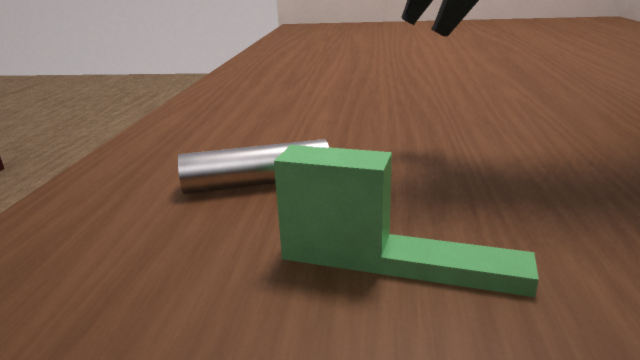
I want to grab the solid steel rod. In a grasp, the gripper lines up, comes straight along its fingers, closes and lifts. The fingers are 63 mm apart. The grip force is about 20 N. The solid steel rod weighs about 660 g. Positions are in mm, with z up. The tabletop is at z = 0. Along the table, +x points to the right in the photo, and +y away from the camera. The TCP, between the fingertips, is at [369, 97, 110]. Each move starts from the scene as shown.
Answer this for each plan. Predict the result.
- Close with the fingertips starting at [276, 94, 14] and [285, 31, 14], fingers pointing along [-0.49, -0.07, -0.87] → It swings in the fingers, since they grip too far from its center of mass.
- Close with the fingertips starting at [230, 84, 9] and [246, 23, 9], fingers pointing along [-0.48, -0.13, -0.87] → It's held firmly, and lifts cleanly.
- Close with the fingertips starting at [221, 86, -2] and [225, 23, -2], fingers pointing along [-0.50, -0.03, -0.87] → A finger hits the table on the way in.
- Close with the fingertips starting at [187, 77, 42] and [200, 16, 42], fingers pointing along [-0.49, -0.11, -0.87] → The fingers miss it, and close on air.
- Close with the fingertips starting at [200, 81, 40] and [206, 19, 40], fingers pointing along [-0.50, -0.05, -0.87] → The fingers miss it, and close on air.
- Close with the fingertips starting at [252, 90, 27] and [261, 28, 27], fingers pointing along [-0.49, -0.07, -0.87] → It slips out of the fingers as they lift.
